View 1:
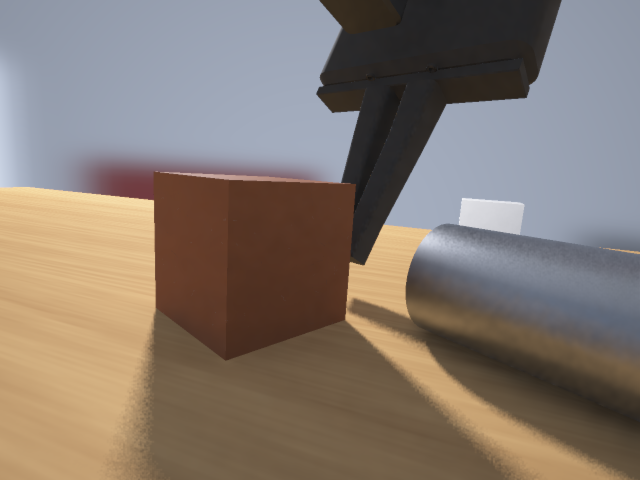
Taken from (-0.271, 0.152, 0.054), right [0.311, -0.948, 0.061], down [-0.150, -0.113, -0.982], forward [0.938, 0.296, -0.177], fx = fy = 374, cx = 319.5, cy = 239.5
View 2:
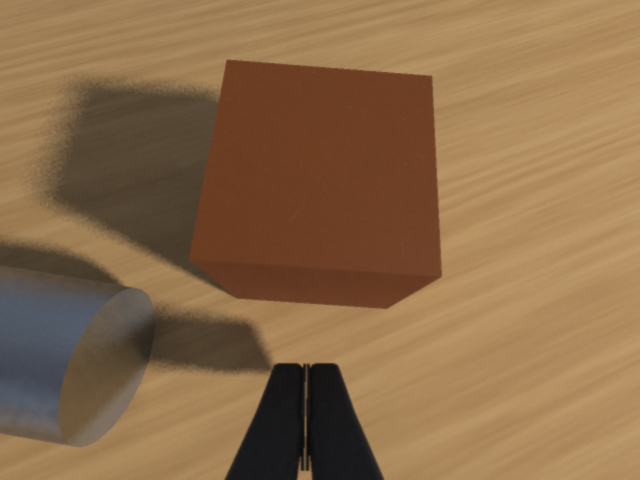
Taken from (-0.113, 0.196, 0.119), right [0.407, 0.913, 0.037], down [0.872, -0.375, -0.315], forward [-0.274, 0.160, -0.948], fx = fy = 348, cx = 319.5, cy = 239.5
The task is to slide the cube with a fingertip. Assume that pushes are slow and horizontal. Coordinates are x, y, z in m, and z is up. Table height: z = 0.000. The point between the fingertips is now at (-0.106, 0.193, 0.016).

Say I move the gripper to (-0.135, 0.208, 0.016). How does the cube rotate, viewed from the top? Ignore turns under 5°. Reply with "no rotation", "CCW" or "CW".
no rotation

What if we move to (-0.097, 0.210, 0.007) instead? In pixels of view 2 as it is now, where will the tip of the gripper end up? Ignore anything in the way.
(370, 386)

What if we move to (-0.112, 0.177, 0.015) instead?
(244, 388)

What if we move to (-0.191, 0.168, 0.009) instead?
(144, 174)

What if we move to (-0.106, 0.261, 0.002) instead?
(488, 294)

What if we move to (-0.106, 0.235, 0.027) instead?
(453, 318)

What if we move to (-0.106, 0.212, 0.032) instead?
(381, 355)
